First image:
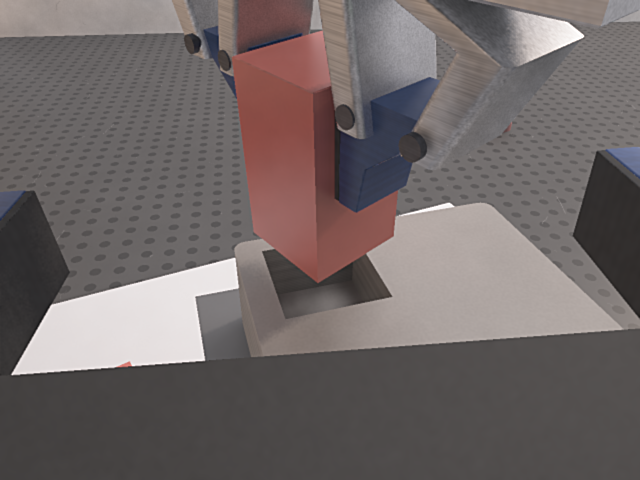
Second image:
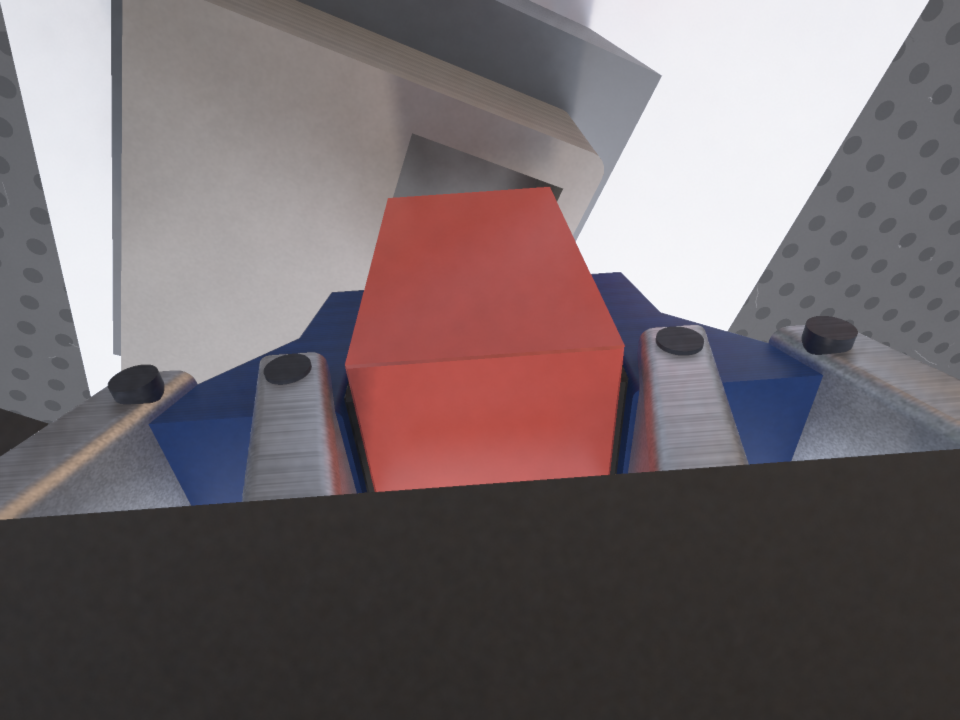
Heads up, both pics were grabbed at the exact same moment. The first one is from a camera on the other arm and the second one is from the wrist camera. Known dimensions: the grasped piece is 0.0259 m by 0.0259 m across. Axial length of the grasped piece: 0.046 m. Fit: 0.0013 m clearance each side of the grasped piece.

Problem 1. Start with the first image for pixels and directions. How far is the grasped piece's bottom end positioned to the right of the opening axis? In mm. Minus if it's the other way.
0

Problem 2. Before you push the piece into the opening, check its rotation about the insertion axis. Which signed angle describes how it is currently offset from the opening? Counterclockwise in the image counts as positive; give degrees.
+23.9°

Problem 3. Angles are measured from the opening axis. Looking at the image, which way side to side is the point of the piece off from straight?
Right

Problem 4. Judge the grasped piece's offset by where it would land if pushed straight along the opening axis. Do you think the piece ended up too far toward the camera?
No

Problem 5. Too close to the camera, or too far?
Too far.

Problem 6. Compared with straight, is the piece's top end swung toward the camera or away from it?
The top end is swung toward the camera.
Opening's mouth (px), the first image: (323, 272)
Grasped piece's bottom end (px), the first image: (323, 235)
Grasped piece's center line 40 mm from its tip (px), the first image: (320, 86)
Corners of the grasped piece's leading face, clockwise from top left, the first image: (253, 232), (327, 195), (393, 237), (317, 283)
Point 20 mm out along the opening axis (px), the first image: (324, 211)
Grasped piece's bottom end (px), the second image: (473, 265)
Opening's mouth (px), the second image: (462, 233)
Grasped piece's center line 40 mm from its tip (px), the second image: (487, 417)
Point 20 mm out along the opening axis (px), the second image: (468, 287)
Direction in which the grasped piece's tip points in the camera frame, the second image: [-0.05, -0.57, 0.82]
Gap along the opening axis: 12 mm
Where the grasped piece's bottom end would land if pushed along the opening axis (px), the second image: (470, 236)
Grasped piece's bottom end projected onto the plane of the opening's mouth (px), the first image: (322, 269)

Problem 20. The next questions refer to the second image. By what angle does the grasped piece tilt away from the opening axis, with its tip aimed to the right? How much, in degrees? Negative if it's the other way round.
+0.9

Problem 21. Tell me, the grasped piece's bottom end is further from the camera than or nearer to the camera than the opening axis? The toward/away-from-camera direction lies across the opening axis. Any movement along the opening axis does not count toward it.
Further
